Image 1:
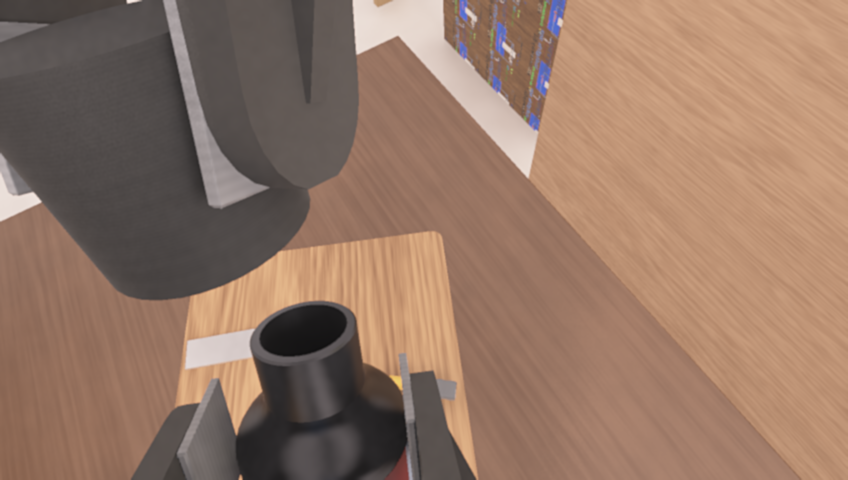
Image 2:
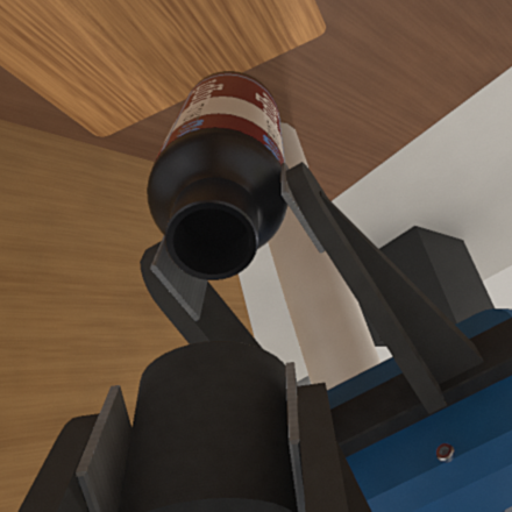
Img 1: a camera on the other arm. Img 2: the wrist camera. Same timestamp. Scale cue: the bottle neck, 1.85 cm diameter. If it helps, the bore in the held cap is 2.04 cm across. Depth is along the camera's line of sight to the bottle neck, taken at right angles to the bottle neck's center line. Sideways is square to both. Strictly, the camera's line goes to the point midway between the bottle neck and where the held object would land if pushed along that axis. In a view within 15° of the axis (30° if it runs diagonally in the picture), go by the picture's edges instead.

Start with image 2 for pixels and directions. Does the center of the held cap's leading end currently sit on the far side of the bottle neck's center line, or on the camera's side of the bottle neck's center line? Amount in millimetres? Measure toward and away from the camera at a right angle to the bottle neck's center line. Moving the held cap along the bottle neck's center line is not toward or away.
Far side, 13.3 mm
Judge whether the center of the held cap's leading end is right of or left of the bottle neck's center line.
Right
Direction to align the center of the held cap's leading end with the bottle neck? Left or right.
Left
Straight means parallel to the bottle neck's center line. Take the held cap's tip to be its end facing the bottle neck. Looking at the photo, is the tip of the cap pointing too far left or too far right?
It's pointing too far left.
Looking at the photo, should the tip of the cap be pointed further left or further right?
It should be pointed further right.
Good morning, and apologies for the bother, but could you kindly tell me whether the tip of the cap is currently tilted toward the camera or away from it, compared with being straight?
Toward
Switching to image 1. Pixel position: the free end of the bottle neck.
(304, 328)
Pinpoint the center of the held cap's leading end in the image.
(213, 227)
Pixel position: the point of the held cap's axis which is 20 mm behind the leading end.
(123, 70)
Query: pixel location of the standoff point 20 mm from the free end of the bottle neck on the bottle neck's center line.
(281, 224)
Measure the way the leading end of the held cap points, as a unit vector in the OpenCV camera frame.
[0.16, 0.76, 0.63]
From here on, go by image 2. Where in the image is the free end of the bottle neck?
(211, 242)
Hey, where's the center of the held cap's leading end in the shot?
(217, 383)
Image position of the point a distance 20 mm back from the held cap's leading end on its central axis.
(211, 505)
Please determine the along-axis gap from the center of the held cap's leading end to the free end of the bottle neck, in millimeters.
25.6 mm
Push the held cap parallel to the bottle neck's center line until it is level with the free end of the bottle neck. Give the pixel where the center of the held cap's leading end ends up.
(225, 299)
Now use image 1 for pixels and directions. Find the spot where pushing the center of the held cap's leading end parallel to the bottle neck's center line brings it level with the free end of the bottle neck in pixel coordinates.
(257, 384)
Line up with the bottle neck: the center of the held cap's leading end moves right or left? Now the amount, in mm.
Right, 8.8 mm
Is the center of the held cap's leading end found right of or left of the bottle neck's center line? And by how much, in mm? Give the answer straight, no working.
Left, 8.8 mm
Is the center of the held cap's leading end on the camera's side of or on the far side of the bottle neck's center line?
Camera's side
